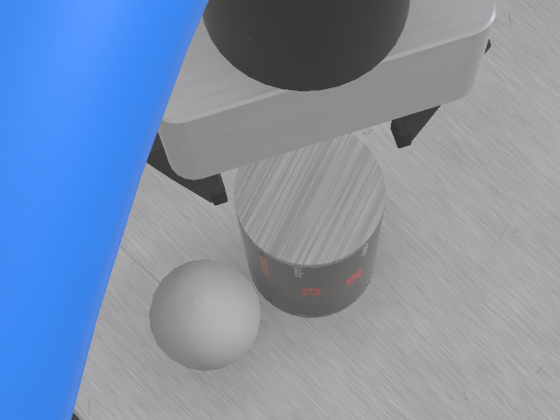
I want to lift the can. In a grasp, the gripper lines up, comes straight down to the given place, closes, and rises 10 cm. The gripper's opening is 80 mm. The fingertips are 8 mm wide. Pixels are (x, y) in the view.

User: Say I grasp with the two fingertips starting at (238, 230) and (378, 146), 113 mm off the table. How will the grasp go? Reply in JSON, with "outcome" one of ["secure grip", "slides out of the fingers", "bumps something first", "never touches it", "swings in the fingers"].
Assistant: {"outcome": "never touches it"}
